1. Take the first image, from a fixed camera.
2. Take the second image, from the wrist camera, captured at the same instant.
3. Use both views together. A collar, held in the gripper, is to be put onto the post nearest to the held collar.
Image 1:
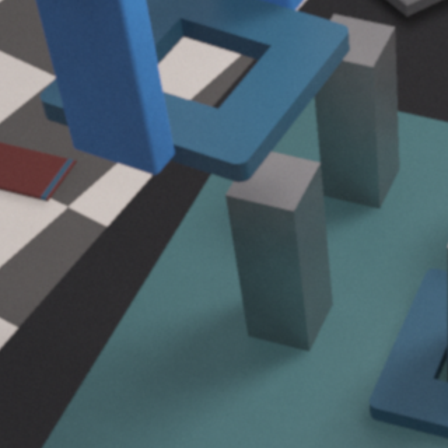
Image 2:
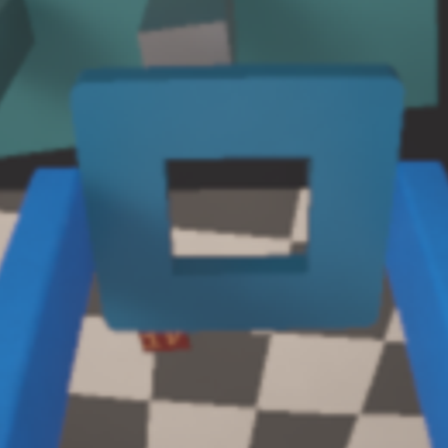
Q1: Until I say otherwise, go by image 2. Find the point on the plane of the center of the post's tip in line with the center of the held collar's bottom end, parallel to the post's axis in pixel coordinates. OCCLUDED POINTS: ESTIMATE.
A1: x=237, y=105
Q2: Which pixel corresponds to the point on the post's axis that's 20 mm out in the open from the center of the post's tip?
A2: x=182, y=109
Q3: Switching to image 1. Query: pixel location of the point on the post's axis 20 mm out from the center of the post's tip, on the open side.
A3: x=266, y=120
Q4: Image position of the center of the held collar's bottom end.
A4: x=201, y=81
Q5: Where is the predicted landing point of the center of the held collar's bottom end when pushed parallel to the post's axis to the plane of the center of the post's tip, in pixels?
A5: x=220, y=193
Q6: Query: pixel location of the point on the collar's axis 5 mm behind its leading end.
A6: x=199, y=64
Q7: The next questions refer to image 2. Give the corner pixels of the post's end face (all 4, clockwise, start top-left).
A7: x=137, y=33, x=225, y=21, x=236, y=100, x=153, y=110
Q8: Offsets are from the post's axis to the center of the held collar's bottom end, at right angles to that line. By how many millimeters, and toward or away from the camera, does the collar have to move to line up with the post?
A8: 8.8 mm toward the camera.
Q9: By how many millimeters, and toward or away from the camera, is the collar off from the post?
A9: 8.8 mm away from the camera.
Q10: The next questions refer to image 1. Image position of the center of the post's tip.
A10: x=273, y=178
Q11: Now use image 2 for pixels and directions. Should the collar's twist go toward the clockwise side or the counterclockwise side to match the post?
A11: counterclockwise
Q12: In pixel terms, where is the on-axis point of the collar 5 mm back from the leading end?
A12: x=239, y=216
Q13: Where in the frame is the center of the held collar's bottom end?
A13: x=238, y=200
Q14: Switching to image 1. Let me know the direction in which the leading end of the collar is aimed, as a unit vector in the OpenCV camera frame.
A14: [-0.04, 0.66, 0.75]
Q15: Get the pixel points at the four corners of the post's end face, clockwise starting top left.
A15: x=253, y=147, x=320, y=162, x=293, y=211, x=225, y=195
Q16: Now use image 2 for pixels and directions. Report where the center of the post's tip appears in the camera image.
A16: x=187, y=67
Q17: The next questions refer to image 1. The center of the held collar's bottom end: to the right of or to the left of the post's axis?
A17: Left
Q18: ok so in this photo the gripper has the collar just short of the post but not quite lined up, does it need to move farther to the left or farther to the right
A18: farther to the right
